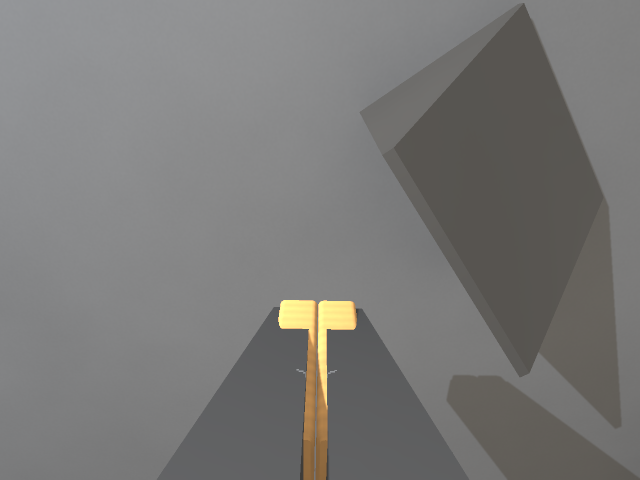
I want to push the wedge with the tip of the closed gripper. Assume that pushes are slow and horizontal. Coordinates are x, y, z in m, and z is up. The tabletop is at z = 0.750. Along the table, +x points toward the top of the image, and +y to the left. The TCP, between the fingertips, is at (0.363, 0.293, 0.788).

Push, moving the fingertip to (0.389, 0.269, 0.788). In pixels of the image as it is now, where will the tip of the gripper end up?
(461, 196)

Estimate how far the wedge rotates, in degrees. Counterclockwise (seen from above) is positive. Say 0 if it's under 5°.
-28

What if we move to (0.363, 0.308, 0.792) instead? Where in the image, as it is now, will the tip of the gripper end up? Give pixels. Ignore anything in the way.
(239, 332)

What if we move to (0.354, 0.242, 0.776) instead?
(537, 322)

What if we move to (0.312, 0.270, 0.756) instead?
(392, 391)
